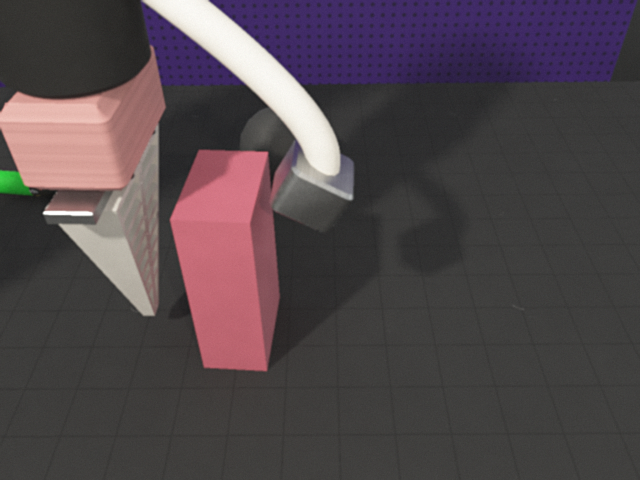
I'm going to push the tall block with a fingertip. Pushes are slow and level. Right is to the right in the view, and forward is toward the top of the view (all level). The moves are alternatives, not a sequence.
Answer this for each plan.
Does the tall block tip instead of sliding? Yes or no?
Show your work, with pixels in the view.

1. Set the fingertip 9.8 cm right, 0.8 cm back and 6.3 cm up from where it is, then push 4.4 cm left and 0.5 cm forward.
Center of mass: (234, 265)
Path: (331, 230) to (237, 224)
The push is 7.8 cm up, and the edge of the base is 1.7 cm past the center of mass.
Tipping takes table friction over about 0.2, and most tables have more.
Answer: Yes

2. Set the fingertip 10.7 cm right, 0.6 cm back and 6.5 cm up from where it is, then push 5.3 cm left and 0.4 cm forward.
Center of mass: (234, 265)
Path: (350, 223) to (236, 219)
The push is 8.0 cm up, and the edge of the base is 1.7 cm past the center of mass.
Tipping takes table friction over about 0.2, and most tables have more.
Answer: Yes
